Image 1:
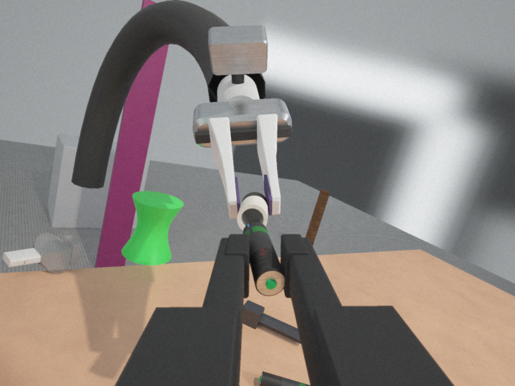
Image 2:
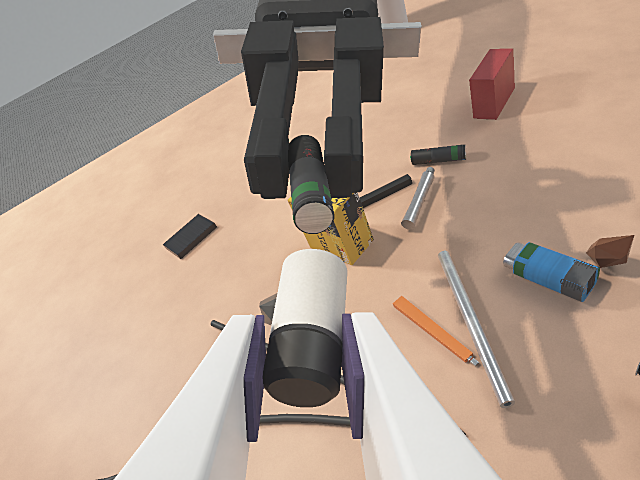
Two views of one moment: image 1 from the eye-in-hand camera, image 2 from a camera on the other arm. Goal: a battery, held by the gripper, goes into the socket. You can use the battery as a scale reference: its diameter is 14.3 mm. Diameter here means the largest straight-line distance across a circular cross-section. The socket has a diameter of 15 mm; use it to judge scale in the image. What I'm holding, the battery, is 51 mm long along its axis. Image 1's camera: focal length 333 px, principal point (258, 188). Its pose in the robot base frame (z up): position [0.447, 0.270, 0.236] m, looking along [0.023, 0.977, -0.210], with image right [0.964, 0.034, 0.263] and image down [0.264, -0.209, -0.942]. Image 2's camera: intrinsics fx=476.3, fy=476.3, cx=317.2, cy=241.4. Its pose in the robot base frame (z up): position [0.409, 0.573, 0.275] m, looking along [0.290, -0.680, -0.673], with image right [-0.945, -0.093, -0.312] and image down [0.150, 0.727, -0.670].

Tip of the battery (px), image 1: (254, 232)
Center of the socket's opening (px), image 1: (252, 219)
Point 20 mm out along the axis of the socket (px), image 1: (250, 229)
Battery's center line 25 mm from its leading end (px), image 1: (261, 254)
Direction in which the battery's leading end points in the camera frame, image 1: [-0.16, -0.34, 0.93]
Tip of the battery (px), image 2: (313, 218)
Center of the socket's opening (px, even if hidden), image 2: (314, 270)
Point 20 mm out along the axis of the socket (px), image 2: (320, 225)
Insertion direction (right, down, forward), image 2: [-0.09, 0.73, -0.68]
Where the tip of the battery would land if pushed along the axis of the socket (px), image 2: (306, 271)
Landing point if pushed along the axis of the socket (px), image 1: (256, 220)

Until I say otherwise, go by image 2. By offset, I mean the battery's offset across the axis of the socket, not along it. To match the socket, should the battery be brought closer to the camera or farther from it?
Closer

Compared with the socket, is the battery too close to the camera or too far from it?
Too far

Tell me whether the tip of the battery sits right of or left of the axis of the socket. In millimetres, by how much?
Left, 2.5 mm

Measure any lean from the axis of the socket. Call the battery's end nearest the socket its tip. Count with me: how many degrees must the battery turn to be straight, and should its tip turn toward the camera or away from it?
9.6 degrees, away from the camera.

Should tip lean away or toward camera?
away
